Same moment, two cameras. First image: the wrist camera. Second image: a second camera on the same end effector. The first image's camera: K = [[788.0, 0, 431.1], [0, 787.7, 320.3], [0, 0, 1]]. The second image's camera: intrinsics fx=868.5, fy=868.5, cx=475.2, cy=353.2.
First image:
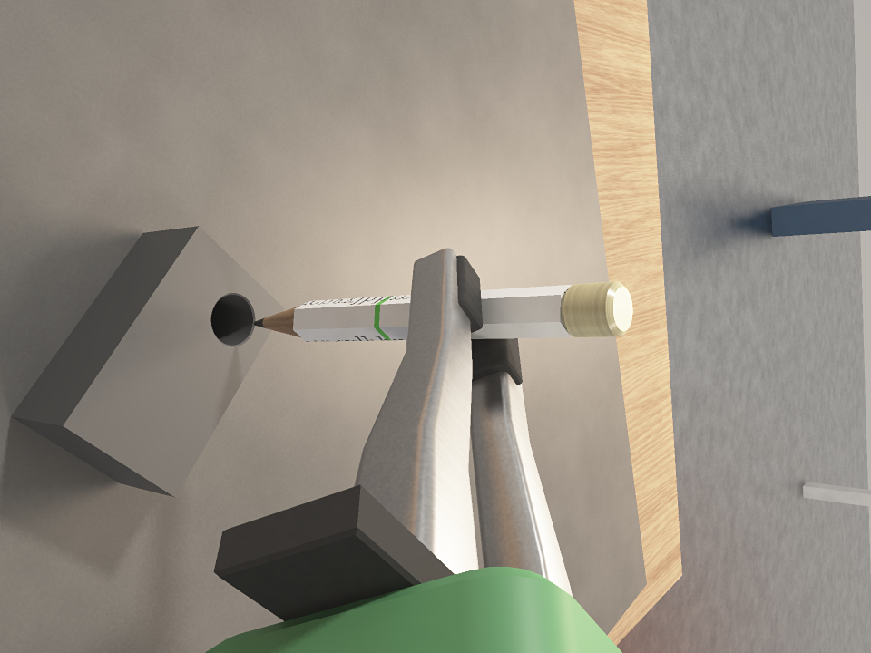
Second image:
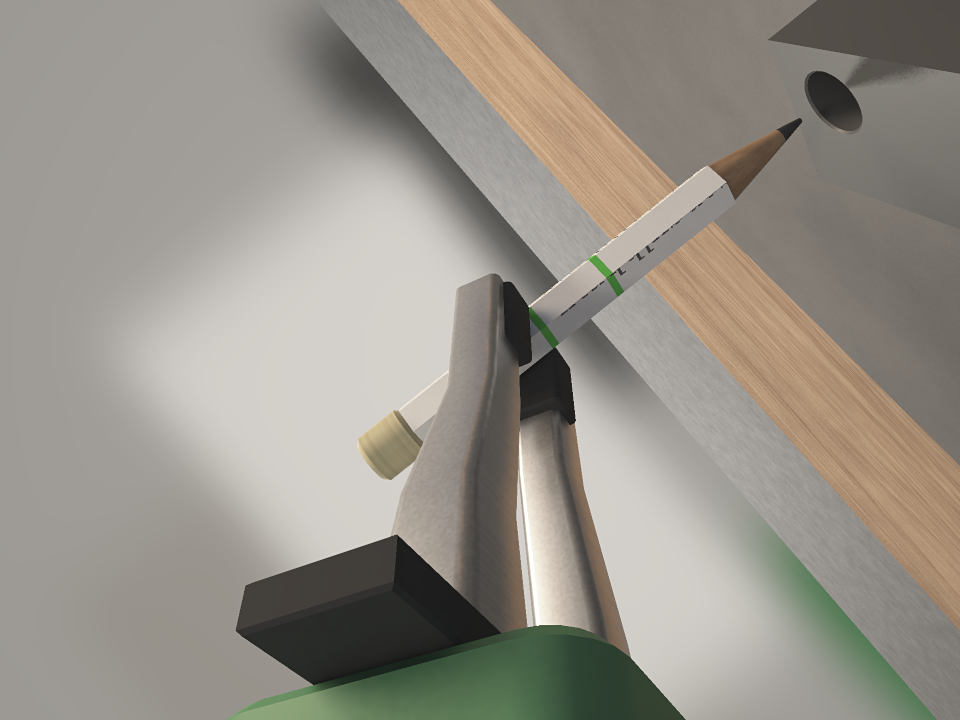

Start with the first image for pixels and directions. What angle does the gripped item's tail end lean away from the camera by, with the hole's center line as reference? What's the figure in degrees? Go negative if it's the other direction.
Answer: 0
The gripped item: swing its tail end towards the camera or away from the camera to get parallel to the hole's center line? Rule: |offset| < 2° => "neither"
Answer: neither
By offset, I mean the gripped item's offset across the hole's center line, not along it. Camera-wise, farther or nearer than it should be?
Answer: Farther
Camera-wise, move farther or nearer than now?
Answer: Nearer
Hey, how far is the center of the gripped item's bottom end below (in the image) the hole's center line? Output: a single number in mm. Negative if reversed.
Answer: 0.9
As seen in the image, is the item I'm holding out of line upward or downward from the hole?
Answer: downward
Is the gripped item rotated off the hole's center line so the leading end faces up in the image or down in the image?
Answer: Down
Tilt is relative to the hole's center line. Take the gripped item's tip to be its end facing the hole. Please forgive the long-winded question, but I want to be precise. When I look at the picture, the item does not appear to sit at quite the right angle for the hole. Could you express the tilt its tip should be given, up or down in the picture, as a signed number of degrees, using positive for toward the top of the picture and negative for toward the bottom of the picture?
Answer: +2°
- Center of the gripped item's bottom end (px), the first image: (254, 323)
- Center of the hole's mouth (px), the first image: (233, 319)
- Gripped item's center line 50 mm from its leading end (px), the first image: (394, 317)
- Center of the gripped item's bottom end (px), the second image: (800, 120)
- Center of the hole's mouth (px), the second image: (832, 103)
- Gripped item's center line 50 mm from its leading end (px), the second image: (599, 280)
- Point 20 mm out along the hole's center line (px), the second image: (754, 166)
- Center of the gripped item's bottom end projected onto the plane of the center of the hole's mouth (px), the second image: (830, 96)
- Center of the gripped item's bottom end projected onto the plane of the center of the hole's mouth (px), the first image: (237, 323)
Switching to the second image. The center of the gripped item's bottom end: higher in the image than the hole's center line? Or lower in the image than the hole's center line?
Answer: Higher
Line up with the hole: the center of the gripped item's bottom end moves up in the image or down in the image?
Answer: Down
